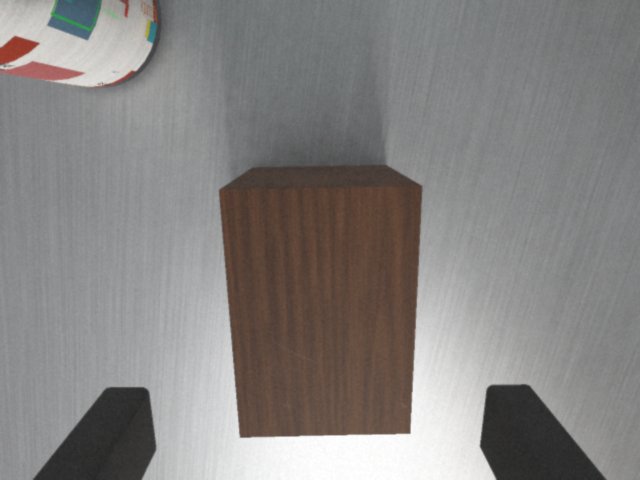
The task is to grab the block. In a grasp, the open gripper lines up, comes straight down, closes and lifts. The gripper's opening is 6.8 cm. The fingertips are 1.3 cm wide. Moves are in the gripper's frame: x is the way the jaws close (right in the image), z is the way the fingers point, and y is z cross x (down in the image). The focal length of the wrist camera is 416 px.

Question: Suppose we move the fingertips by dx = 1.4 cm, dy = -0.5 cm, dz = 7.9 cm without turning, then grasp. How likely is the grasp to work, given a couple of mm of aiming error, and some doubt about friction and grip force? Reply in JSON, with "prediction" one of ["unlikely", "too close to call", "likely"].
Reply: {"prediction": "unlikely"}
